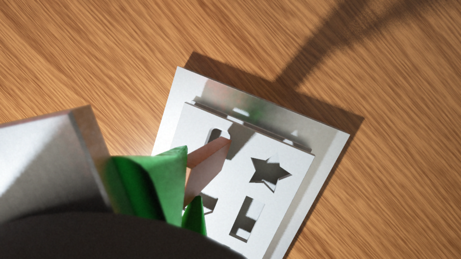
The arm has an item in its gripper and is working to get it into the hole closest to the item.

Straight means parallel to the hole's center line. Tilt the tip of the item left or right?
Left

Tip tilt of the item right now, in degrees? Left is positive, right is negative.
-4.6°

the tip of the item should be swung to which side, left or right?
left

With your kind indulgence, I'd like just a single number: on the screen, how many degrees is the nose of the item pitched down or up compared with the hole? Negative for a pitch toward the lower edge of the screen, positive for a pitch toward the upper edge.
-4.4°

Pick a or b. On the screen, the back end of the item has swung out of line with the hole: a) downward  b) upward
b

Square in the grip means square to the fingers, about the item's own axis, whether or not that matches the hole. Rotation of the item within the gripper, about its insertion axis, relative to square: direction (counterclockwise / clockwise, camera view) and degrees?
clockwise, 28.5°

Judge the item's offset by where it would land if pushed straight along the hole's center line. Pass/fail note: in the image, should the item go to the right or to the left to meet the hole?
To the left

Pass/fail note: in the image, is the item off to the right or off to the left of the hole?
Off to the right
